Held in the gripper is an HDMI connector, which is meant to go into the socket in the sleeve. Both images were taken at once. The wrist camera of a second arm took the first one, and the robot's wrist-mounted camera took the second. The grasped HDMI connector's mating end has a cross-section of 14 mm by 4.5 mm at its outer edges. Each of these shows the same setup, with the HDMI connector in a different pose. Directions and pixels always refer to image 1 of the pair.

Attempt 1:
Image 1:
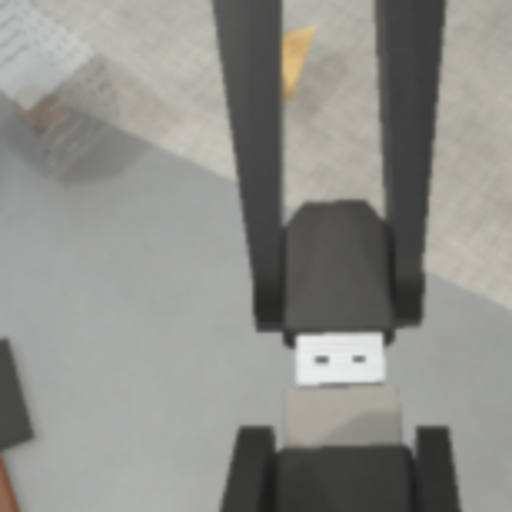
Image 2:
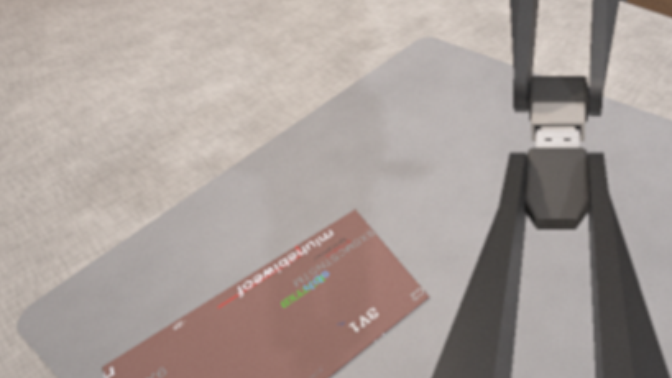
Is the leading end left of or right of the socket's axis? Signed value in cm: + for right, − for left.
0.00
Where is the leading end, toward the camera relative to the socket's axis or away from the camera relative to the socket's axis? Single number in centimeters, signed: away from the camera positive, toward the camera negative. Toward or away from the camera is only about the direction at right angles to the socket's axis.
0.00
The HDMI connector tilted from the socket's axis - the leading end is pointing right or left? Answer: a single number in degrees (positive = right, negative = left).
0
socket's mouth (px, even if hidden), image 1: [341, 397]
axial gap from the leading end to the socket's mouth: 0.14 cm

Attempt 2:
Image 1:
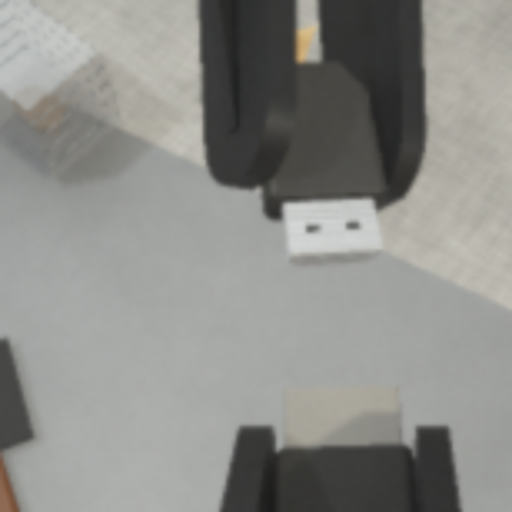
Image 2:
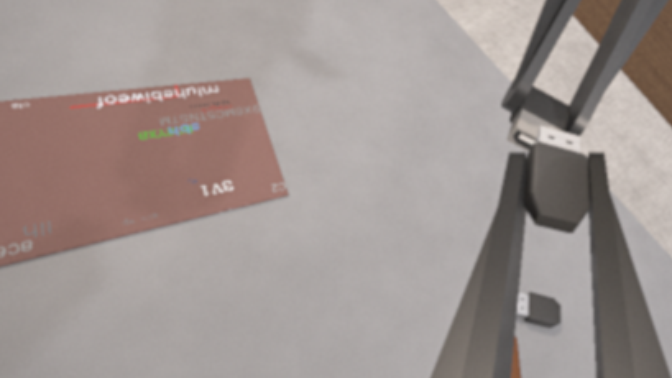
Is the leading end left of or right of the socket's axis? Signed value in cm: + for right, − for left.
-0.03
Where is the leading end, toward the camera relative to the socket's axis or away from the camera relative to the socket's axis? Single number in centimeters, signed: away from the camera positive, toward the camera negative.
-2.29
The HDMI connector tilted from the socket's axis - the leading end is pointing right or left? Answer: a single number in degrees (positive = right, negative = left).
7
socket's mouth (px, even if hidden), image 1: [341, 397]
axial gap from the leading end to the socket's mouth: 1.28 cm

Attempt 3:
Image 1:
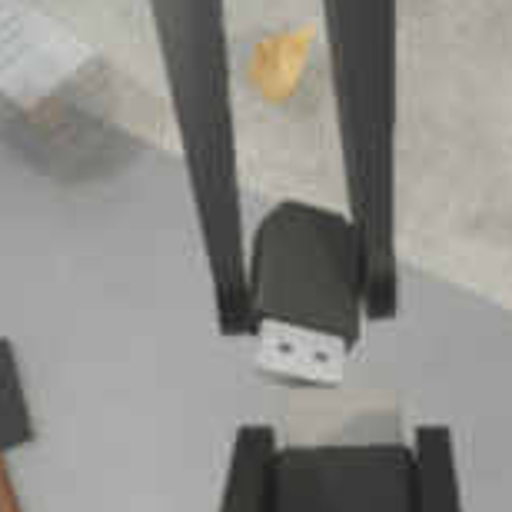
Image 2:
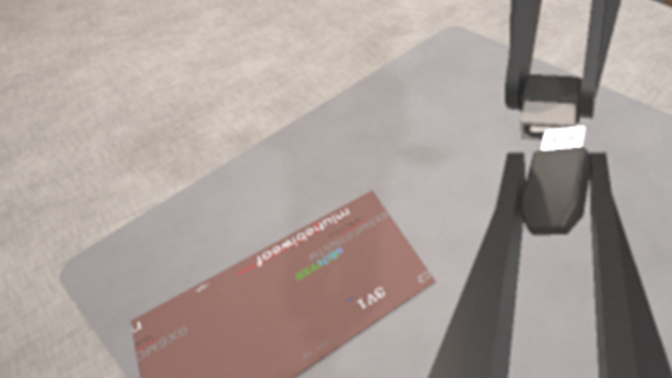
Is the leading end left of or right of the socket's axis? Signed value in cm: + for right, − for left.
-0.72
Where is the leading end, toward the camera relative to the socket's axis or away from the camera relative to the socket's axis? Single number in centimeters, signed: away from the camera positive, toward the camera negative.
-0.24
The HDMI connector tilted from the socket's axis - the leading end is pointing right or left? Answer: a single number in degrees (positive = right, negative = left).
-5
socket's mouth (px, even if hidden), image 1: [341, 397]
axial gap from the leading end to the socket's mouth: 0.19 cm

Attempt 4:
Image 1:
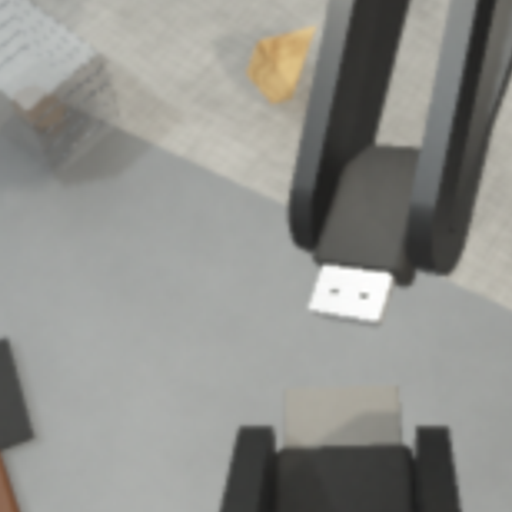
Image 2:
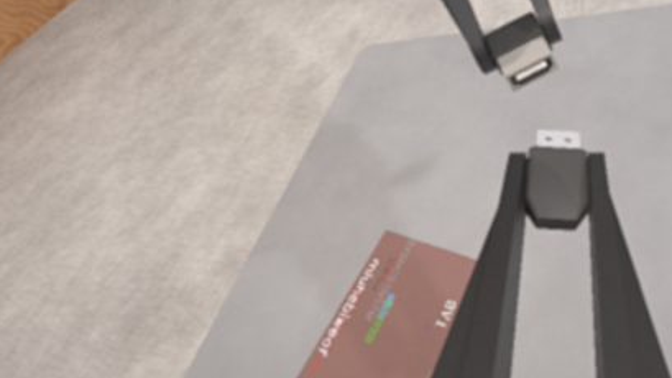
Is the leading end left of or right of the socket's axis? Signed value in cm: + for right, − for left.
0.15
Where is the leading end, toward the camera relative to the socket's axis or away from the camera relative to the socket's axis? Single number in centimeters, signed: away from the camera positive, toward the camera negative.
1.21
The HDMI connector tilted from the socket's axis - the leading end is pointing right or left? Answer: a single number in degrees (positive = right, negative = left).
-19
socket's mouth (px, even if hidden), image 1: [341, 397]
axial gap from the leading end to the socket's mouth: 1.99 cm
